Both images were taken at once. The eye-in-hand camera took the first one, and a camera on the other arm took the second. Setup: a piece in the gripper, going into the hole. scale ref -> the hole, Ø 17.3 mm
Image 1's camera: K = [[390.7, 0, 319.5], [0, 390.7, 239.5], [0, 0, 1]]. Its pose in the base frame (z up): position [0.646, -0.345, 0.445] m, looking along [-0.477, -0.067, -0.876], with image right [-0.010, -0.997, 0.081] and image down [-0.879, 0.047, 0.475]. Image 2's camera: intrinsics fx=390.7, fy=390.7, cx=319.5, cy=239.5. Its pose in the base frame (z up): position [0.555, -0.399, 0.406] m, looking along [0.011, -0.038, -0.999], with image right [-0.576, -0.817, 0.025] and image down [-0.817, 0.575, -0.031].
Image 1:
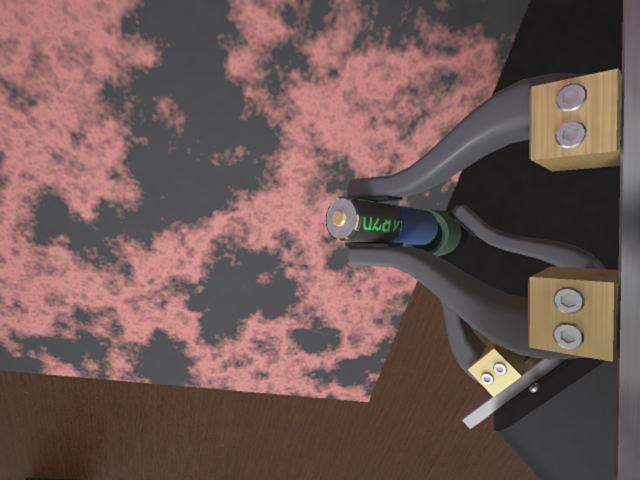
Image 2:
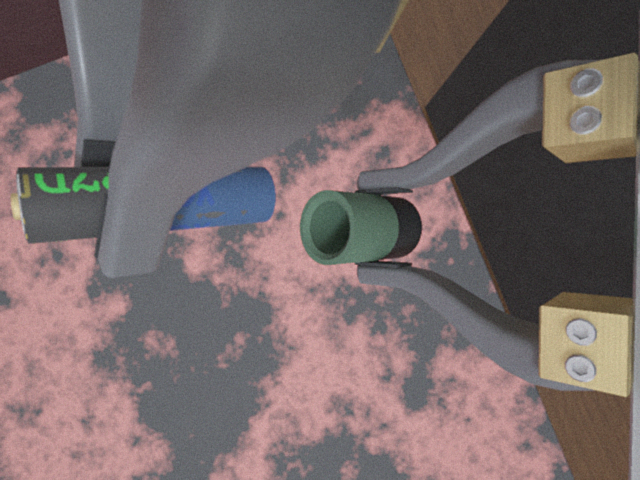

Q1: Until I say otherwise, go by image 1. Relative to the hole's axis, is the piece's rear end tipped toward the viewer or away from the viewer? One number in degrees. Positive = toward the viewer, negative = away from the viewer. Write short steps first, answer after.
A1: If it were straight, the piece would be seen about 19° from end-on
It's seen about 31° from end-on
Its rear end leans 31 - 19 = 12° away from the viewer, so its tip points toward the viewer
Final answer: -12
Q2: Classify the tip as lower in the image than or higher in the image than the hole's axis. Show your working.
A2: Tip at [422, 227], hole at [423, 234]
Gap along the axis ≈ 27.9 mm
Pushed straight in, it lands at [441, 226]
Its miss has a component of 6.3 px toward the top of the picture
Scale that way ≈ 2.1 px/mm
Offset = 6.3 / 2.1 = 3.0 mm
Final answer: higher
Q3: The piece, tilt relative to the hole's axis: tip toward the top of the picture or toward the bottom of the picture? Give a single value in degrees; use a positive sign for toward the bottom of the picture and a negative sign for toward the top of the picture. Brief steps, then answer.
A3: Tip at [422, 227]
50 mm back along its center line: [340, 218]
If it were straight, that would be at [368, 229]
The difference has a component of 13.1 px toward the top of the picture
At about 3.21 px/mm, that's 13.1 / 3.21 = 4.1 mm
Its rear end leans asin(4.1 / 50) = 5° that way, so its tip points toward the bottom of the picture
Final answer: 5
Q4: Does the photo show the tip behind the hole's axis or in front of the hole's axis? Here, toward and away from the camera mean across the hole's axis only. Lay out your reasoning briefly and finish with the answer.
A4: Image 1: tip at [422, 227], hole at [423, 234]
Image 2: tip at [263, 194], hole at [325, 227]
Let g be the gap along the axis, d the offset away from image 1's camera, and s the offset downward in image 1
s ≈ -3.0 mm
In image 1 it looks 0.2 mm out along the axis: 0.32 g + 0.95 d + 0.02 s = 0.2
In image 2 it looks 16.0 mm out along the axis: 0.68 g + 0.5 d - 0.54 s = 16.0
Solving: g = 27.8 mm, d = -9.1 mm
Final answer: in front
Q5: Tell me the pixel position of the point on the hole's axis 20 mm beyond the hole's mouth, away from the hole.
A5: [408, 235]
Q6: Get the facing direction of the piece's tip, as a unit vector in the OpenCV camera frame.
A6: [0.71, 0.03, 0.71]
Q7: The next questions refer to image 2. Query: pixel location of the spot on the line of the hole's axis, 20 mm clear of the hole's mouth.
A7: [277, 227]
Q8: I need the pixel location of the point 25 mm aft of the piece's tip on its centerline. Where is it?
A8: [162, 199]
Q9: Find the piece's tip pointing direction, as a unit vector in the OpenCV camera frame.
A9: [0.82, -0.11, 0.57]
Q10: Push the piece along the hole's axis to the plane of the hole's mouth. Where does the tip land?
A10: [334, 199]
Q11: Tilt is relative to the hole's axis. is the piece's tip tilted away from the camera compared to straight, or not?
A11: no
